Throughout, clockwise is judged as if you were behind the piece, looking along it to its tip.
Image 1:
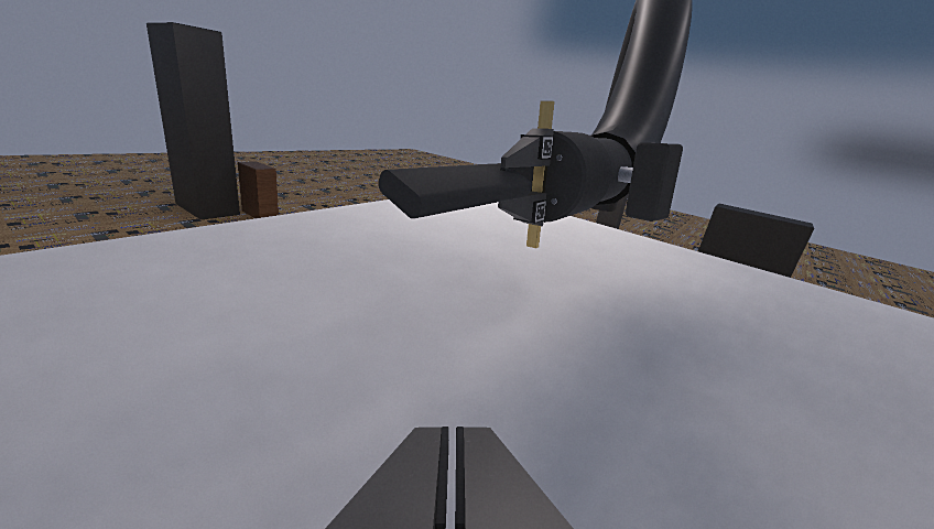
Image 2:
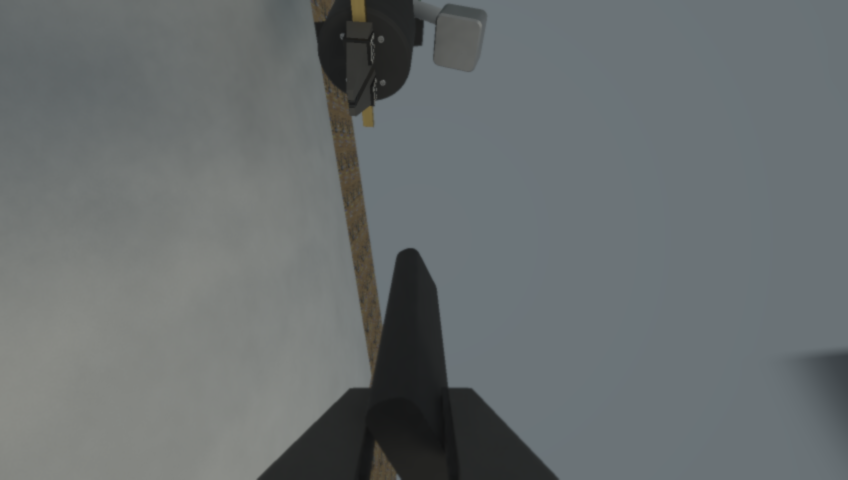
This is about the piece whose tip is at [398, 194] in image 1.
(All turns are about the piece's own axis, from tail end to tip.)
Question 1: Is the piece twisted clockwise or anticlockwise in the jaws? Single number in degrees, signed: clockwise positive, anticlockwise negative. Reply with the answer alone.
-26
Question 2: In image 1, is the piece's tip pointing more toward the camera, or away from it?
Toward
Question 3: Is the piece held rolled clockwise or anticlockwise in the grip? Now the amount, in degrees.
26° anticlockwise
